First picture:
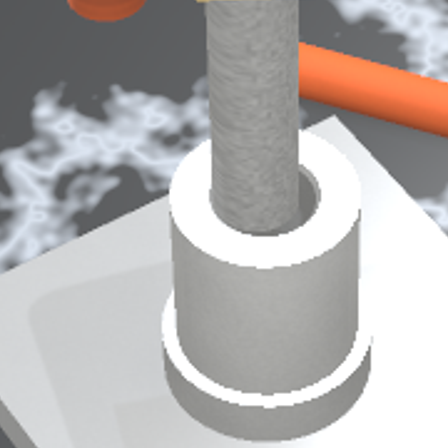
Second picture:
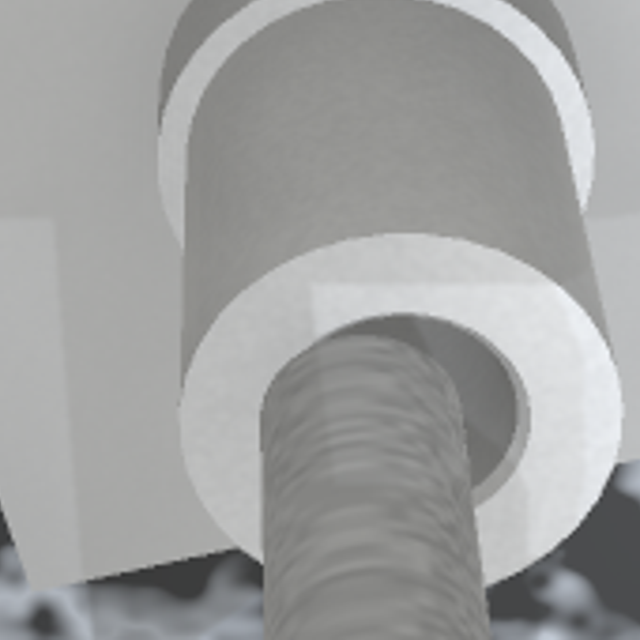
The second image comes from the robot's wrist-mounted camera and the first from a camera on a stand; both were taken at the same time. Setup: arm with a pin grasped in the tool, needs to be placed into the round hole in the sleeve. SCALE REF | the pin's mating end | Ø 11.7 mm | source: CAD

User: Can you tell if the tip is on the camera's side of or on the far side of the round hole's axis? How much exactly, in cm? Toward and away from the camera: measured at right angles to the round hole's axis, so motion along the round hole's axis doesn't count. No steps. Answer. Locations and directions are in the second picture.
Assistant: camera's side, 0.2 cm
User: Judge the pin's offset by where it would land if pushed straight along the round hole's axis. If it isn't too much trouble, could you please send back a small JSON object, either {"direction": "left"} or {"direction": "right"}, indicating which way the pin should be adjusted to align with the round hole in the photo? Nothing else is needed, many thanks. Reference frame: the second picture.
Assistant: {"direction": "right"}
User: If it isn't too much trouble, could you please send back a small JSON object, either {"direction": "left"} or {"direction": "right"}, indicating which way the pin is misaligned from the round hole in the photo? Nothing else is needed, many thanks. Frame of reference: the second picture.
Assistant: {"direction": "left"}
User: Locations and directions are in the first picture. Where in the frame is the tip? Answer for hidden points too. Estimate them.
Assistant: (255, 199)
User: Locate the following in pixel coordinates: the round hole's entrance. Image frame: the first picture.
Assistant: (265, 195)
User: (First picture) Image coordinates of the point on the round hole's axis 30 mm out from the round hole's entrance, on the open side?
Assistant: (262, 36)
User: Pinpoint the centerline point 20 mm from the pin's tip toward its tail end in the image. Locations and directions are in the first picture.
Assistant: (253, 95)
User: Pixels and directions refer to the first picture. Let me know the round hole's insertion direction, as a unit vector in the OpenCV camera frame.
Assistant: [-0.02, 0.65, 0.76]
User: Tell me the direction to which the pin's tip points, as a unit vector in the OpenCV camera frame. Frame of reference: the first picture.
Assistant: [-0.02, 0.65, 0.76]
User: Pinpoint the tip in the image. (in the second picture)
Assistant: (360, 420)
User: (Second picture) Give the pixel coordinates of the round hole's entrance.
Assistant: (400, 423)
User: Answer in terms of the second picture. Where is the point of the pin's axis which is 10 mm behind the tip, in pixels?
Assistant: (369, 541)
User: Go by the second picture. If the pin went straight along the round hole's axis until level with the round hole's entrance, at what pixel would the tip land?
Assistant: (358, 393)
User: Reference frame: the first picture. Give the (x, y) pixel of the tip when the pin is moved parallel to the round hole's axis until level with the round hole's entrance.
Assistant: (256, 211)
